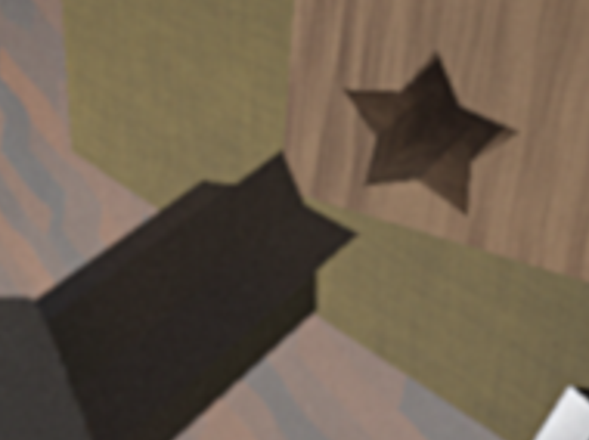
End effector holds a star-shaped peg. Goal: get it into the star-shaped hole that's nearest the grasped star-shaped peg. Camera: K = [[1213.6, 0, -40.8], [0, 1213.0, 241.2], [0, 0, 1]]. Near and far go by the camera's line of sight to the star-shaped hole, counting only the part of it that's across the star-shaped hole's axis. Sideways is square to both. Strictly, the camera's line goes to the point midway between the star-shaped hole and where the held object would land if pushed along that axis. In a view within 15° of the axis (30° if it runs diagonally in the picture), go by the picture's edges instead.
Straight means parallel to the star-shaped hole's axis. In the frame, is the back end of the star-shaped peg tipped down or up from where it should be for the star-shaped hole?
up
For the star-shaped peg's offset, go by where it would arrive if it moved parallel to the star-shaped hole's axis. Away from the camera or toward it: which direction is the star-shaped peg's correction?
Toward the camera.
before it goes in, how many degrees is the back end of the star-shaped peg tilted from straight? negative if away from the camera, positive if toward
-2°
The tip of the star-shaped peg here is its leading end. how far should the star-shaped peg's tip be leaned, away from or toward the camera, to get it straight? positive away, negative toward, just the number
+2°
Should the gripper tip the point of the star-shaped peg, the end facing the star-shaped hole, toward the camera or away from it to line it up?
Away from it
